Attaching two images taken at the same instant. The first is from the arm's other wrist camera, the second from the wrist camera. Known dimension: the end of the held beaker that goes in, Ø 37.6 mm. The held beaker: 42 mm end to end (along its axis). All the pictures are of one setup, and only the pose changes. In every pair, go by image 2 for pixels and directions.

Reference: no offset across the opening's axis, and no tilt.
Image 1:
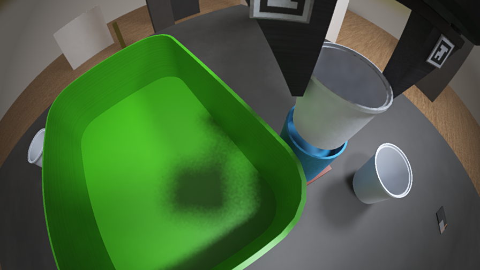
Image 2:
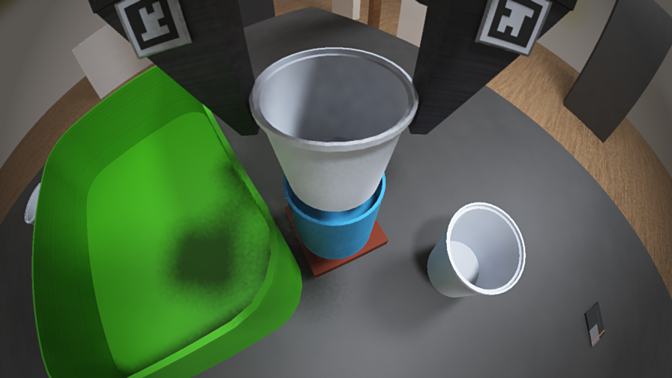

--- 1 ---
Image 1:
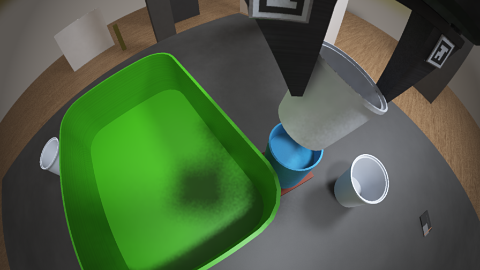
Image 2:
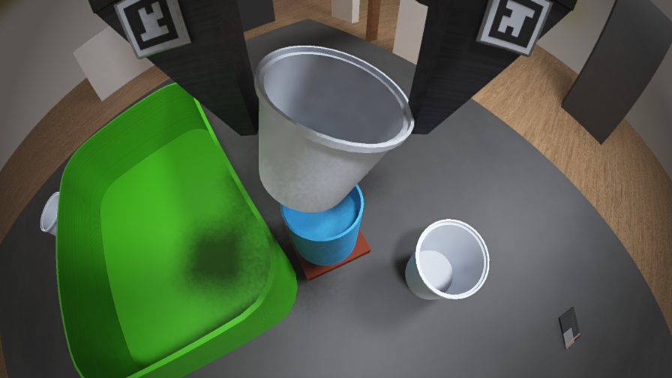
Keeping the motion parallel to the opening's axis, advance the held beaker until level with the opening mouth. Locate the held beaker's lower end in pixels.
(312, 208)

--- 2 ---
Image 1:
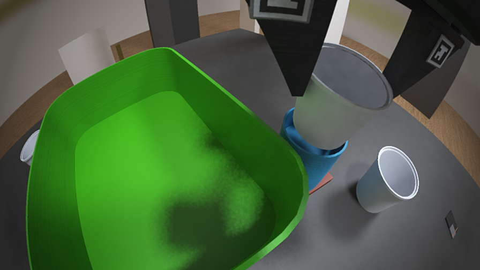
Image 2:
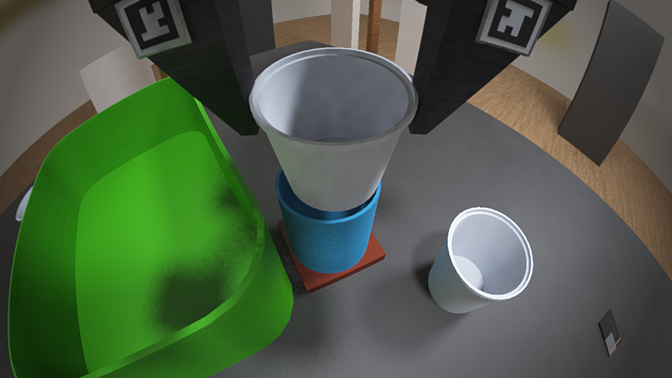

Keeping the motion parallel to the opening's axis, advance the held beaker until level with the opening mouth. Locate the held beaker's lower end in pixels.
(334, 176)

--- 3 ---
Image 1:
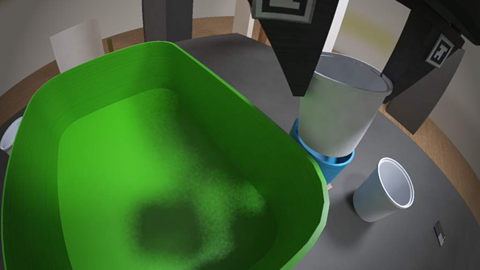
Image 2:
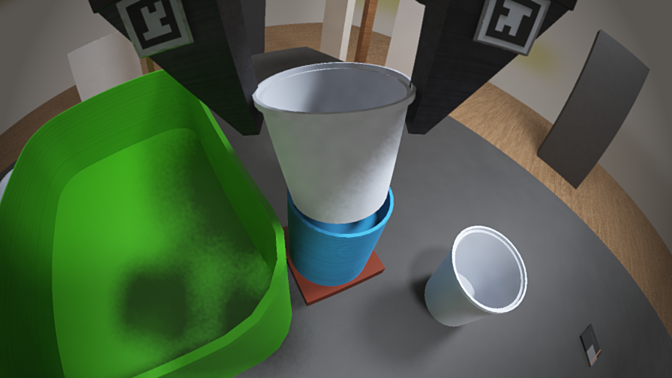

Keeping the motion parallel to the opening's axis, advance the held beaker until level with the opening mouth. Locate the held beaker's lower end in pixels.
(337, 193)

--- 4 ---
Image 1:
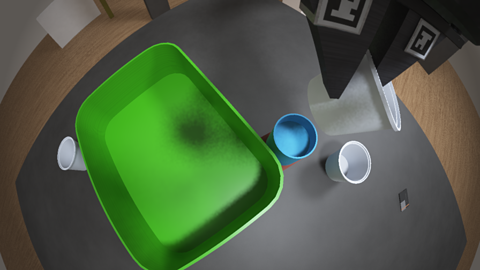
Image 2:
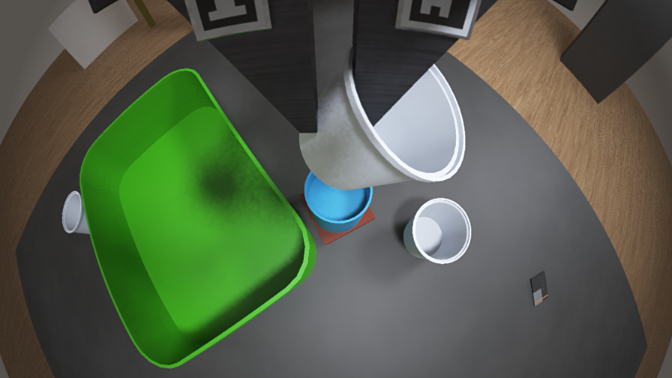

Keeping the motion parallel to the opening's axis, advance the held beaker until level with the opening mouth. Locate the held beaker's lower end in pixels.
(338, 189)
